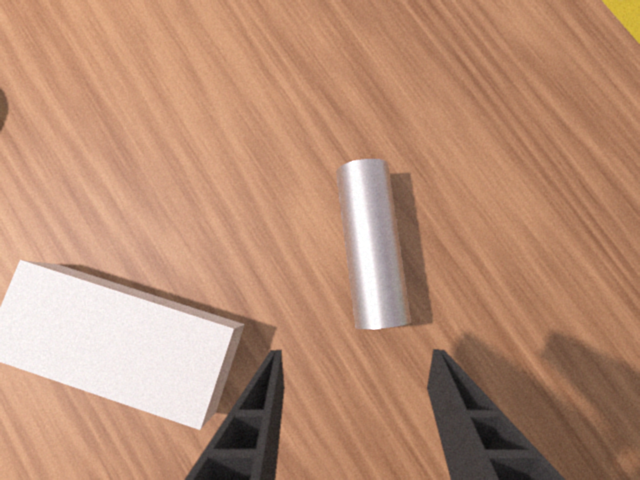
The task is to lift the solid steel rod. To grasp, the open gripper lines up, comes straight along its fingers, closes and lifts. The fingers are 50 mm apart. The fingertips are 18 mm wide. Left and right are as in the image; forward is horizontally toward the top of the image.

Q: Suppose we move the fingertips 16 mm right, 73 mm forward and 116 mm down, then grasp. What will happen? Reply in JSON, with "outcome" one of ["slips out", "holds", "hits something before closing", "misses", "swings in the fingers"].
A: {"outcome": "holds"}

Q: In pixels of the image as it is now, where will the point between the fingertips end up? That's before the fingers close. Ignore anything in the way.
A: (364, 222)

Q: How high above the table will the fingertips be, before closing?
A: 11 mm

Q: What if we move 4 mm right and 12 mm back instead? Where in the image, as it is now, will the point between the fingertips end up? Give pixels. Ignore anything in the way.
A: (369, 407)

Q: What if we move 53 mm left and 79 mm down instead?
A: (250, 339)
